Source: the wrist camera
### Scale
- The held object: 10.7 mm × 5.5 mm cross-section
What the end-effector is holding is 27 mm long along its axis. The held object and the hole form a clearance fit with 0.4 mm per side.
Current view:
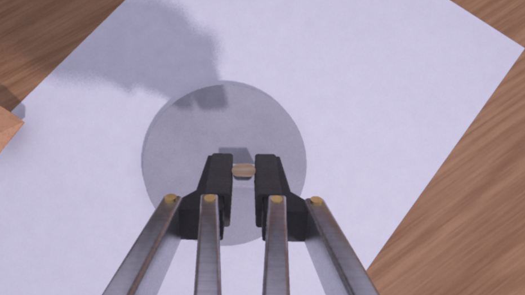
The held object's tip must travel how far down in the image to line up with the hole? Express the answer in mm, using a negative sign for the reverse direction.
-2.1
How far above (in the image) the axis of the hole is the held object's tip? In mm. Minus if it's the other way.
-2.1
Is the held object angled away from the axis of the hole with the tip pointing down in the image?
no
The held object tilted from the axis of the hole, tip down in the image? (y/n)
no
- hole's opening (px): [242, 174]
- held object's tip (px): [243, 168]
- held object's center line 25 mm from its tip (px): [243, 170]
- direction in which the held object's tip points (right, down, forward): [0.01, 0.04, 1.00]
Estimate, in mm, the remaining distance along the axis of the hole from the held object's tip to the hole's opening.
Unclear from nearly end-on: roughly 27 to 50 mm. A look from the side would settle it.
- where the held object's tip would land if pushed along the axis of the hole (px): [243, 178]
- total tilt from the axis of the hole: 11°
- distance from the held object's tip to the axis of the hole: 2.3 mm
